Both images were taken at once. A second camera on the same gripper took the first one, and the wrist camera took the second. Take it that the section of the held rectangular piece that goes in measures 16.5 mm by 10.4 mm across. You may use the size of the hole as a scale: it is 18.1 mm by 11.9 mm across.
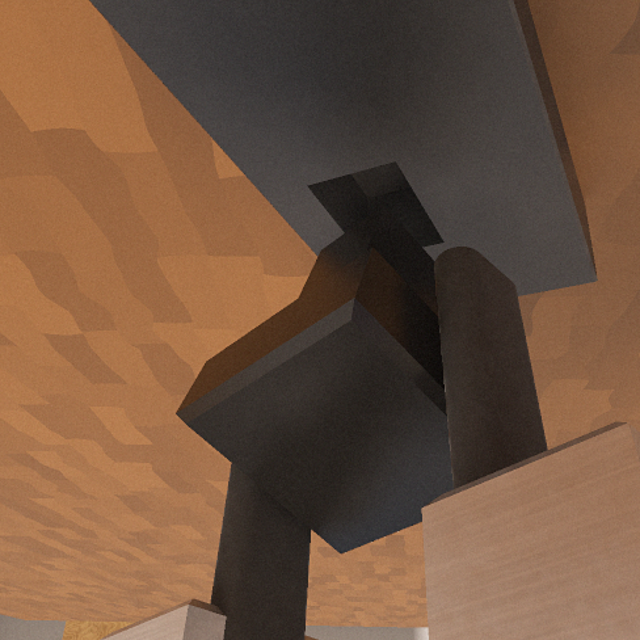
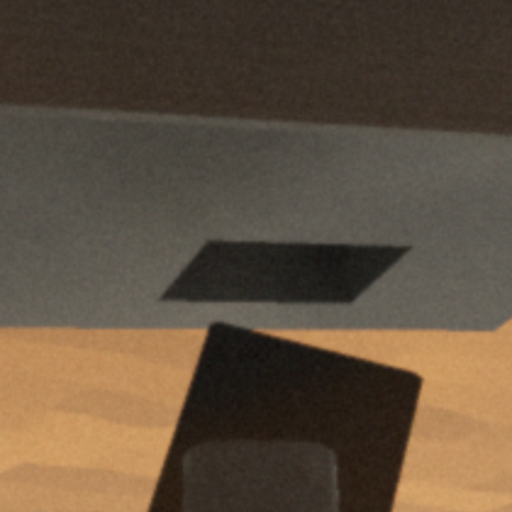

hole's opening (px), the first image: (379, 215)
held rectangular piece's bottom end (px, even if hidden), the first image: (397, 273)
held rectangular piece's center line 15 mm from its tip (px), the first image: (375, 349)
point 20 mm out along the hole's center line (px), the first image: (376, 352)
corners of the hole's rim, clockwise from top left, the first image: (306, 185), (395, 161), (444, 242), (365, 260)
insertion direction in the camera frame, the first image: [0.02, -0.86, 0.51]
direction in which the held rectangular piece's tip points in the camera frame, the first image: [0.19, -0.56, 0.80]
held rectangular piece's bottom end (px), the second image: (313, 375)
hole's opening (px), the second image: (283, 274)
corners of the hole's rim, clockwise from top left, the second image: (208, 240), (413, 246), (350, 303), (156, 301)
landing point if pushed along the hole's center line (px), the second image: (293, 259)
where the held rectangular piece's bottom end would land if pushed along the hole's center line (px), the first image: (397, 209)

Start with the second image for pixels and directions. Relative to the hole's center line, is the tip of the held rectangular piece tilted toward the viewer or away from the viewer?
away

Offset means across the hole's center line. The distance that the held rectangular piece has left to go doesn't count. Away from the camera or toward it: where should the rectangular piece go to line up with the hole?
Away from it

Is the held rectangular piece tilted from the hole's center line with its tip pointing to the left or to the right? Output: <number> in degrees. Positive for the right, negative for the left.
23

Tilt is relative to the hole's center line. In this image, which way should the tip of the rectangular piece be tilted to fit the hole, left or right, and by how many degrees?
Left, 23 degrees

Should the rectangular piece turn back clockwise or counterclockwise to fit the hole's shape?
clockwise

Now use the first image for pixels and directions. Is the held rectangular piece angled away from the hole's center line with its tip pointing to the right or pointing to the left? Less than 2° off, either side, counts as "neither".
right

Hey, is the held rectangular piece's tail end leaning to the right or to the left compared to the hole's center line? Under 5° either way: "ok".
left

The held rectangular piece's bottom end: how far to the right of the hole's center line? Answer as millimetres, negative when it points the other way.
2

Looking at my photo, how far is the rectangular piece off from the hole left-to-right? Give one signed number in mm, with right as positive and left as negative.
+2 mm
